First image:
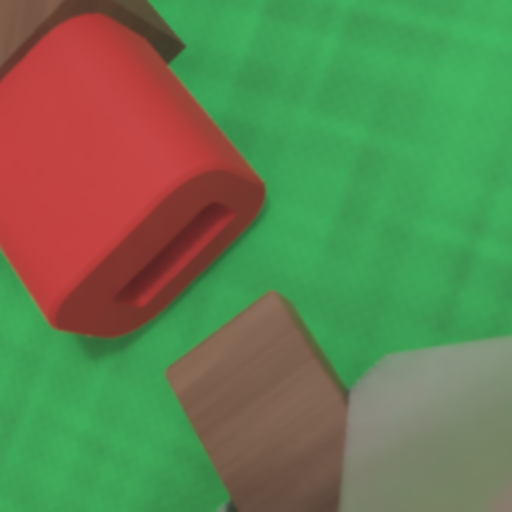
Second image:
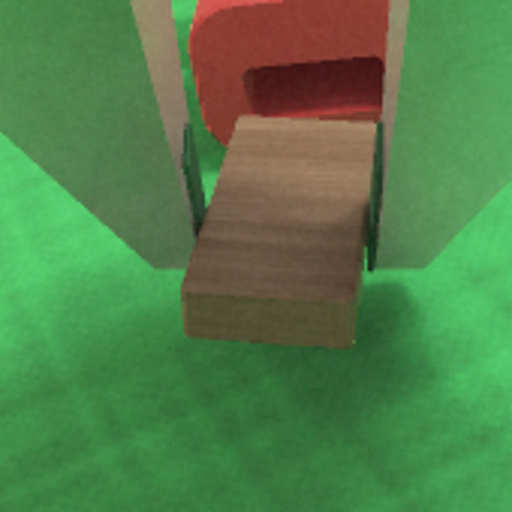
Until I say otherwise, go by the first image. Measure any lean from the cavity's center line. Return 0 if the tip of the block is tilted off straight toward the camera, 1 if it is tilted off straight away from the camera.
1
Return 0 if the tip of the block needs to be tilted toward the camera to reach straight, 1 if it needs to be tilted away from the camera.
0
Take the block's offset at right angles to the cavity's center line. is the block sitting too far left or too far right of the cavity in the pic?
too far left
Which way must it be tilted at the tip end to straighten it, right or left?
left
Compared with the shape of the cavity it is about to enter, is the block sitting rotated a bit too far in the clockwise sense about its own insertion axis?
Yes
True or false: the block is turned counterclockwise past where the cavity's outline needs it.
False
